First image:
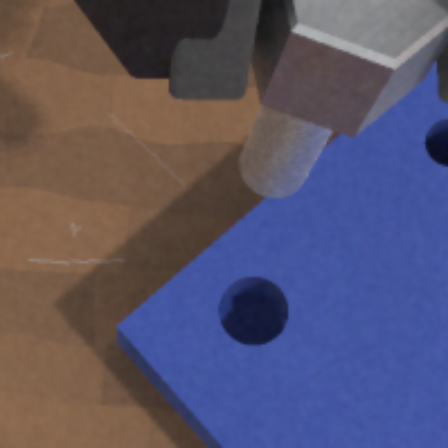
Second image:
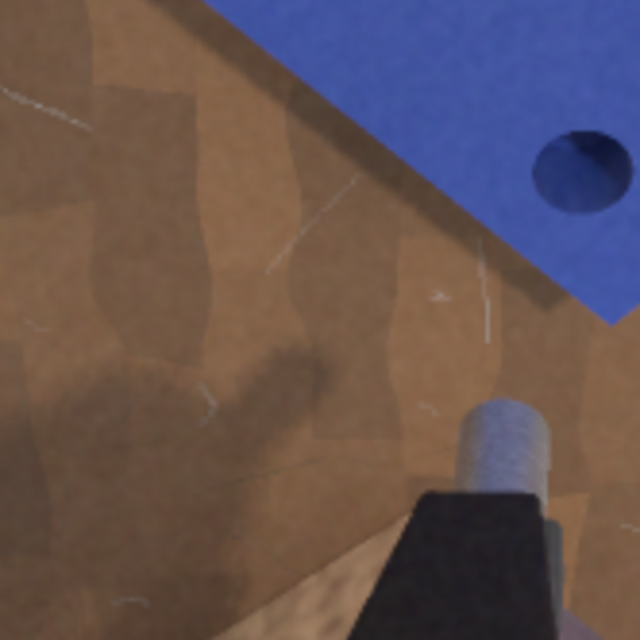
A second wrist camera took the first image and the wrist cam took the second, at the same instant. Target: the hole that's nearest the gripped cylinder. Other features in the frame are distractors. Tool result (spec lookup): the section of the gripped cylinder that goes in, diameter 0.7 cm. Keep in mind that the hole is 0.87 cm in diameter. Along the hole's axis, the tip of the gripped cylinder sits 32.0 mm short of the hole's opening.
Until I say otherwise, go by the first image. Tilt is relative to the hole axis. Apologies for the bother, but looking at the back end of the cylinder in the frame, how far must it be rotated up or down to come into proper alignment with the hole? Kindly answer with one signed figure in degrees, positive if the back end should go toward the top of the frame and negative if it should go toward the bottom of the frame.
-5°
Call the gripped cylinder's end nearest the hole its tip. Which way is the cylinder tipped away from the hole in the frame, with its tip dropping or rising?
dropping
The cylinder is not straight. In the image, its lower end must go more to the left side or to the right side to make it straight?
right
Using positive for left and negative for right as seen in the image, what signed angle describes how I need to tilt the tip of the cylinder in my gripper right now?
-5°
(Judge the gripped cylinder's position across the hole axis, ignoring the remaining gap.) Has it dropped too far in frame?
No
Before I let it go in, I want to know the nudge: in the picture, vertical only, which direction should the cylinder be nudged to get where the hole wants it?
Down
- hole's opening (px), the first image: (253, 311)
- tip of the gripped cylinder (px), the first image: (273, 165)
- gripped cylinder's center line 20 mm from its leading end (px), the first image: (318, 74)
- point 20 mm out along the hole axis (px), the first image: (269, 275)
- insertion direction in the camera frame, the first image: [0.00, 0.06, 1.00]
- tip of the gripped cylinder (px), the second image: (504, 436)
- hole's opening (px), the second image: (583, 173)
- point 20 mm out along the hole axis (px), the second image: (602, 321)
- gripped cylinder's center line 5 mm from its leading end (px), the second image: (501, 476)
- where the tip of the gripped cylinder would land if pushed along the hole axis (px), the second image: (483, 186)
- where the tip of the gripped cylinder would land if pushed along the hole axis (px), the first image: (248, 242)
